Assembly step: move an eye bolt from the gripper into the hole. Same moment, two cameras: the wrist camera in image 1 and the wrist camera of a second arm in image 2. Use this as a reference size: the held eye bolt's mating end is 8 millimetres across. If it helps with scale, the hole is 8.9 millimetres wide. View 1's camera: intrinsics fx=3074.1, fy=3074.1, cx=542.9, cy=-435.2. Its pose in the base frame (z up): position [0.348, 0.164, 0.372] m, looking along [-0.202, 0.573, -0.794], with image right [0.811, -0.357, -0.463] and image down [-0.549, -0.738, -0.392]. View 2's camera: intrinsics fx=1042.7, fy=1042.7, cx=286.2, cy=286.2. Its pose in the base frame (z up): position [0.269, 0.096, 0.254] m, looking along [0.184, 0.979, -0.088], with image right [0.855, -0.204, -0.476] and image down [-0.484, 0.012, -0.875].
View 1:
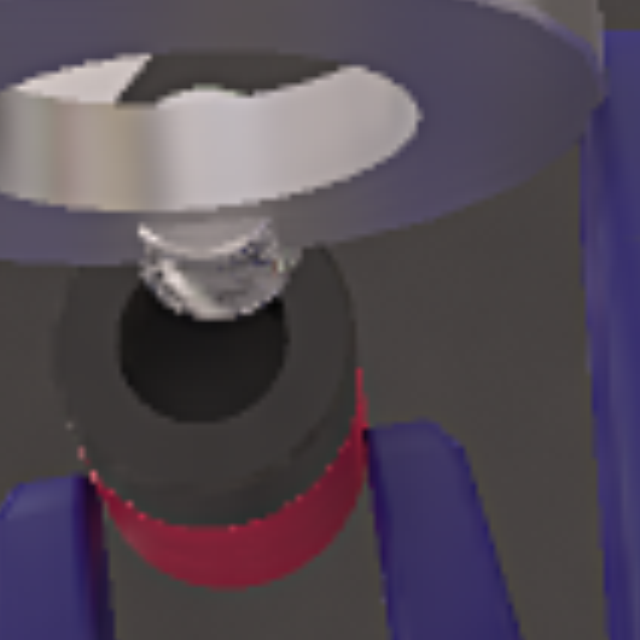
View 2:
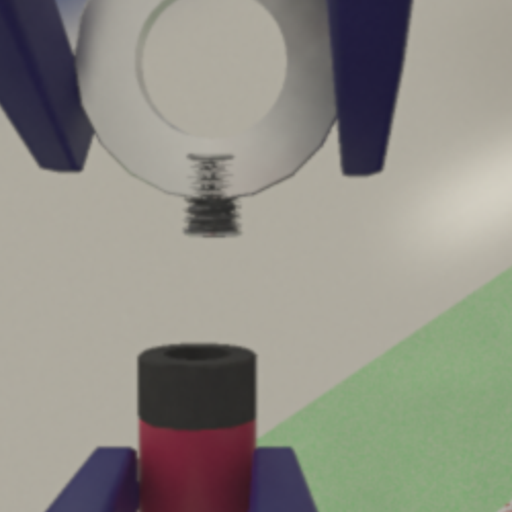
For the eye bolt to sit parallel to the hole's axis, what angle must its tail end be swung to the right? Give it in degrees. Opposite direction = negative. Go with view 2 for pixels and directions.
0
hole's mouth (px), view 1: (202, 337)
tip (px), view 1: (220, 239)
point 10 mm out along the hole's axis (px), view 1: (187, 280)
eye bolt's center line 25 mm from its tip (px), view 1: (176, 51)
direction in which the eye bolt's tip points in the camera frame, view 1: [-0.02, 0.49, 0.87]
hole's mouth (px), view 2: (197, 353)
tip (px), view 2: (212, 234)
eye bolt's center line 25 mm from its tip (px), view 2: (212, 36)
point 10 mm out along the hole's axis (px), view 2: (197, 277)
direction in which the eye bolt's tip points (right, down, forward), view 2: [-0.01, 0.99, 0.13]
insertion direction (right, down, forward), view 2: [-0.01, 0.99, 0.13]
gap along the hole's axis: 15.6 mm
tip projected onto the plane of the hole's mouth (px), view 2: (212, 353)
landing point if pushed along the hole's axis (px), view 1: (241, 330)
